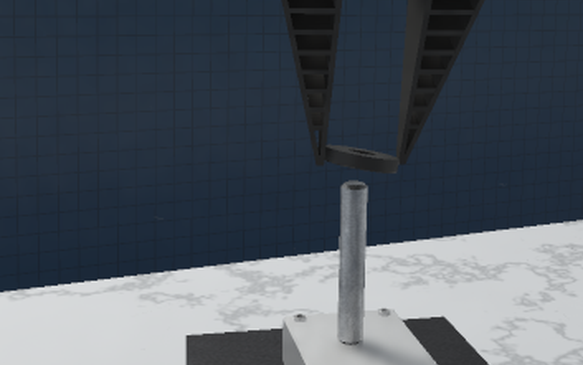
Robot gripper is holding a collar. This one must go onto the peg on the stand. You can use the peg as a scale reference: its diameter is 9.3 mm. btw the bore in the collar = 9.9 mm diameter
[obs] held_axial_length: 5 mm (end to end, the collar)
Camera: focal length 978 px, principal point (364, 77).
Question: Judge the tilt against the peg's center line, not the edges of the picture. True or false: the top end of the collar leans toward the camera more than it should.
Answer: False
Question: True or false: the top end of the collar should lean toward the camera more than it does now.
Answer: True
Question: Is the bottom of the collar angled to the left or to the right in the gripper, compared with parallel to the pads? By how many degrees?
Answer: Can't tell exactly from this view: probably between 30.0° left and 1.0° left. I'd look again from closer, or from another side.
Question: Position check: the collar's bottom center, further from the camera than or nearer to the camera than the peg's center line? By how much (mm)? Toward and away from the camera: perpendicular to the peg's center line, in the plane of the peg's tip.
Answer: Can't tell exactly from this view: probably between 4.0 mm nearer and 7.0 mm further. A closer look or another angle would help.
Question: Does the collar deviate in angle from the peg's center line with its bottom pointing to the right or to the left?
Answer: left
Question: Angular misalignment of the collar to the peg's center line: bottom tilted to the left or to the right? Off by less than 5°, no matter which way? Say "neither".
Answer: left
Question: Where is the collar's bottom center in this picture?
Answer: (359, 165)
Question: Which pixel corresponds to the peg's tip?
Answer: (354, 183)
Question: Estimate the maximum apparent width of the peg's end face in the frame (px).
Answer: 19
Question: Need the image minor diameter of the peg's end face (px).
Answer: 4
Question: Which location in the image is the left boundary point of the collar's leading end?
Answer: (323, 159)
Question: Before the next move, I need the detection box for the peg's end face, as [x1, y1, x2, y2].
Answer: [344, 180, 363, 185]
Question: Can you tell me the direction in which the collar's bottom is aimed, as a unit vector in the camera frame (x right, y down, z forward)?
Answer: [-0.18, 0.98, 0.01]
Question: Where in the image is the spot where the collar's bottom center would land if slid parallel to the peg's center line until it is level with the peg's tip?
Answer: (359, 182)
